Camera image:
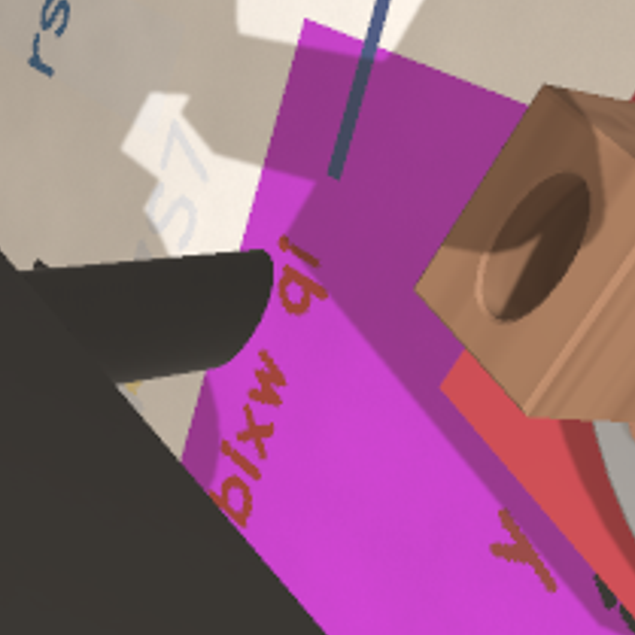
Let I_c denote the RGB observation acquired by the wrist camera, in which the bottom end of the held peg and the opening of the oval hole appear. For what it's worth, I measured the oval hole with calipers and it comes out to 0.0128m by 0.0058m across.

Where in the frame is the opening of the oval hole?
[531, 246]
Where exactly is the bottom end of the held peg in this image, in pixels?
[234, 309]
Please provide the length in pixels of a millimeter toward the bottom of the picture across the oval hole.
14.3
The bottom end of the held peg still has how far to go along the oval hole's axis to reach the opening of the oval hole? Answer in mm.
9 mm
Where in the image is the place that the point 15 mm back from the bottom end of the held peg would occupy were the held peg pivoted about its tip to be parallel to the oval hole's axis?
[83, 296]
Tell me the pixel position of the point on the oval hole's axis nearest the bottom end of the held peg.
[439, 234]
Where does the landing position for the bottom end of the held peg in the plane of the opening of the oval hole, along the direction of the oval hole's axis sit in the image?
[320, 317]
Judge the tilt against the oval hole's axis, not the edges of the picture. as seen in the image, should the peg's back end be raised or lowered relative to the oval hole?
it should be raised.
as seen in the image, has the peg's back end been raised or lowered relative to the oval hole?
it's been lowered.
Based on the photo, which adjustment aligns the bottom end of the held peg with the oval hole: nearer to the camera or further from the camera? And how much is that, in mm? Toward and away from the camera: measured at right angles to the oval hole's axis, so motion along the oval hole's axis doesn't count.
Nearer, 20 mm
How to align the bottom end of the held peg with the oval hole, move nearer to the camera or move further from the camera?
Nearer
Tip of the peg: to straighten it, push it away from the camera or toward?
Toward
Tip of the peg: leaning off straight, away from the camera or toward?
Away
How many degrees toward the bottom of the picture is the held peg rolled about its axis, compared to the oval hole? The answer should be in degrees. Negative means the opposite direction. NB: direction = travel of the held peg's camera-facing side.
0
